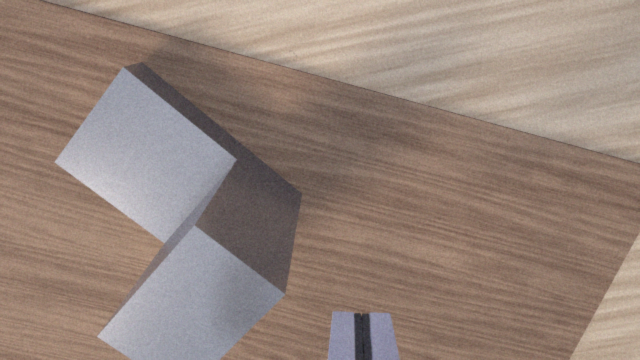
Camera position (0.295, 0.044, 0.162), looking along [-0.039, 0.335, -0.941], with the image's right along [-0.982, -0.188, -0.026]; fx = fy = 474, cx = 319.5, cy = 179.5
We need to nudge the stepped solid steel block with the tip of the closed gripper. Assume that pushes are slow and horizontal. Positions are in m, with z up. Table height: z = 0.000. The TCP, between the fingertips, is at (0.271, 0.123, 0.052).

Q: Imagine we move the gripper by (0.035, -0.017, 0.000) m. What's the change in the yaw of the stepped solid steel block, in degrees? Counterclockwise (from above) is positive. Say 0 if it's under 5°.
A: 21

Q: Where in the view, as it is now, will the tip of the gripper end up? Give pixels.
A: (245, 248)

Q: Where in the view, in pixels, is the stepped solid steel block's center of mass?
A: (199, 222)
